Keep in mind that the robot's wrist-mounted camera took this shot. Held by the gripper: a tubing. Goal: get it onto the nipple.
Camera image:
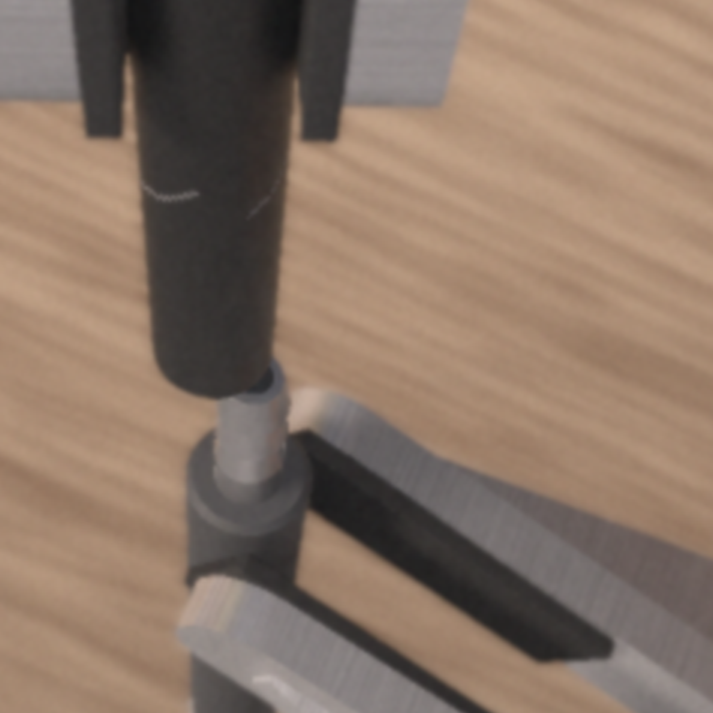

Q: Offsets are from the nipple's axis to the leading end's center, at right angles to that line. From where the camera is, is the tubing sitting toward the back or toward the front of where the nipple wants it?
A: back
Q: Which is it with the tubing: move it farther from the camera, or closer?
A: Move it closer to the camera, 1.1 mm.
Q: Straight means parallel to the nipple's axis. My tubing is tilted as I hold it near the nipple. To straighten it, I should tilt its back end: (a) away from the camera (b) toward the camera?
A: a
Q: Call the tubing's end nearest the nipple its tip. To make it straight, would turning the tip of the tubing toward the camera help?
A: Yes
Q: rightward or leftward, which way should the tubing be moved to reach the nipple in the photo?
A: rightward
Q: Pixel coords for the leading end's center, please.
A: [212, 345]
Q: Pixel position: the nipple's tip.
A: [254, 377]
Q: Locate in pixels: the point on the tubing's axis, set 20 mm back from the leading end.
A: [213, 190]
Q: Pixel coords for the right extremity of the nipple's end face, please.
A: [285, 378]
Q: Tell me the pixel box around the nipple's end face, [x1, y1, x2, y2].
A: [223, 349, 285, 404]
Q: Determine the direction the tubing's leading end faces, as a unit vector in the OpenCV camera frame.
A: [-0.01, 0.35, 0.94]
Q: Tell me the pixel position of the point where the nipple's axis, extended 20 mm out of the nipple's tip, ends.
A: [264, 217]
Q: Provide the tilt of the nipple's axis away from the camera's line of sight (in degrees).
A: 27°
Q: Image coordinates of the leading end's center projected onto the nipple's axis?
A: [255, 361]
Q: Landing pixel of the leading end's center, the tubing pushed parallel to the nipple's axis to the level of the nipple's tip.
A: [212, 360]
